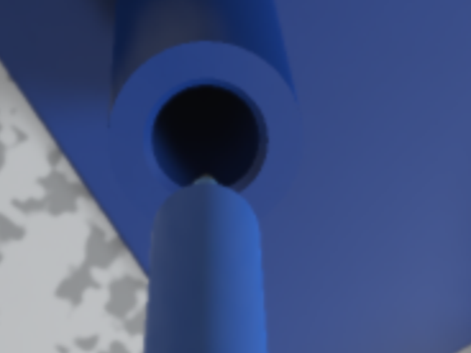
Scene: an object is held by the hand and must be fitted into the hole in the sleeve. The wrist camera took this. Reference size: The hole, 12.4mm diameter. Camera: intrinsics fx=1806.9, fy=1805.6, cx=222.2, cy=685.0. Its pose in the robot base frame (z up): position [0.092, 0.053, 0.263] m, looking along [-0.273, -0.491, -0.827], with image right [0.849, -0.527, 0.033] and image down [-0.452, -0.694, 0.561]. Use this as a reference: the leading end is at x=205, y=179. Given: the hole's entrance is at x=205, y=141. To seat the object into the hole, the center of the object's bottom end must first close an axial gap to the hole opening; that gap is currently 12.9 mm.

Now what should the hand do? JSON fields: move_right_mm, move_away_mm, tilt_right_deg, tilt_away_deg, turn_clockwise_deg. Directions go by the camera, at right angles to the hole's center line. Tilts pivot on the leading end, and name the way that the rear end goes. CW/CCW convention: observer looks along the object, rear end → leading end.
{"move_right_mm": 0.3, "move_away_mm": 0.0, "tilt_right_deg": 2, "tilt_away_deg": 0, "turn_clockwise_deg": 0}

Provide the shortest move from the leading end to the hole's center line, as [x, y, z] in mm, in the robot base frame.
[0.3, -0.2, 0.0]

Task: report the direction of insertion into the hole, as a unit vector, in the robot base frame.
[0.00, 0.00, -1.00]
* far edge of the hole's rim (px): x=209, y=194
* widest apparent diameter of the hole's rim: 109 px
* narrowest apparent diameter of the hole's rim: 107 px
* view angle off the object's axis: 19 deg
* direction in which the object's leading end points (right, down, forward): [-0.01, -0.57, 0.82]
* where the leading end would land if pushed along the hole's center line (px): x=202, y=141
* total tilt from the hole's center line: 2 deg
